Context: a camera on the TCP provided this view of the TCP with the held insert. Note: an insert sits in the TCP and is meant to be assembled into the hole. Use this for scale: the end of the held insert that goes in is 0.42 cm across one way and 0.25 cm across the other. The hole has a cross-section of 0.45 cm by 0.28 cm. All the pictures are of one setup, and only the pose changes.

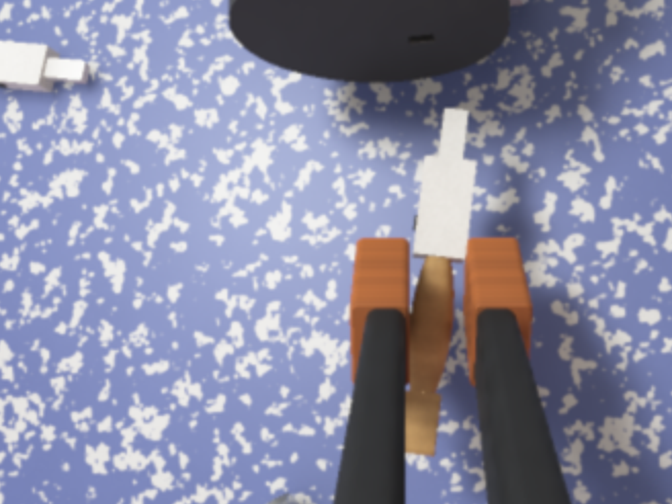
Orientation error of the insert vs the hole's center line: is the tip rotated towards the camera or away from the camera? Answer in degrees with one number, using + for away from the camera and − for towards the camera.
-1
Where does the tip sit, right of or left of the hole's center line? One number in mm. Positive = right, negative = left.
6.1
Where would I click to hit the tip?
(456, 111)

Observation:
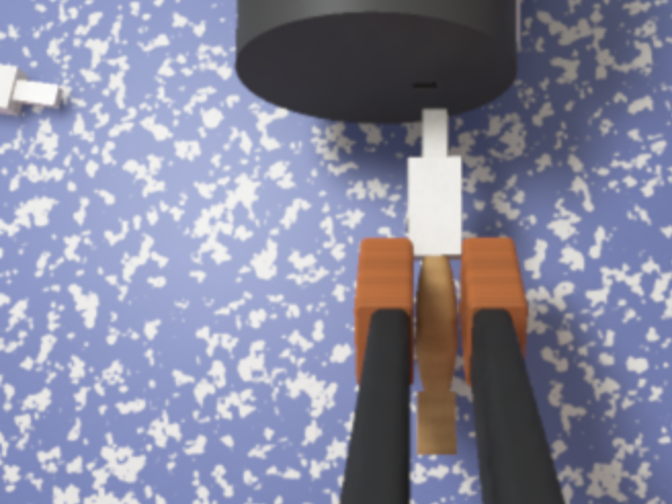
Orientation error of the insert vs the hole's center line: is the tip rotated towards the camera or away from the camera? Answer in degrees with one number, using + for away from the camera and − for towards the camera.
0
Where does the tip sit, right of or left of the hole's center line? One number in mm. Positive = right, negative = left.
1.8
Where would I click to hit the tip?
(435, 111)

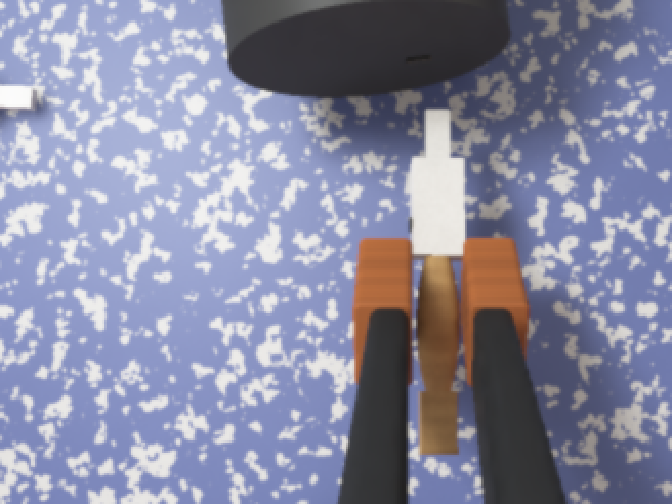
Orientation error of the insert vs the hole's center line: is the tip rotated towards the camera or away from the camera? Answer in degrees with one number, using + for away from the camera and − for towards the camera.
6
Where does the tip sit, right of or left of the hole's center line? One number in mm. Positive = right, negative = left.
2.2
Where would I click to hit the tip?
(436, 111)

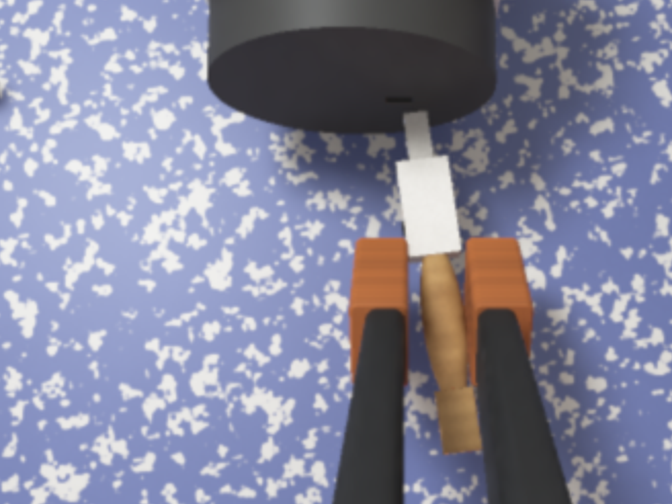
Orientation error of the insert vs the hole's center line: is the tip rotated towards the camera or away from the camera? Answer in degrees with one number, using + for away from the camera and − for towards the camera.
3
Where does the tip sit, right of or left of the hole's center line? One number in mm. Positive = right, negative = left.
2.8
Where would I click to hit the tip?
(414, 115)

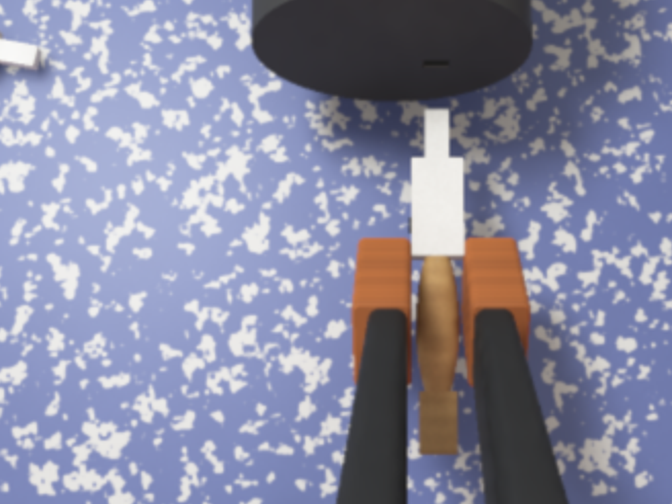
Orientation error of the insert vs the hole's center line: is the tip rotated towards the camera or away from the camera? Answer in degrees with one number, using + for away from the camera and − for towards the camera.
0
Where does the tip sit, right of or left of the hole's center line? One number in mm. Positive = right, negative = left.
0.0
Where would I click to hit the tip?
(436, 111)
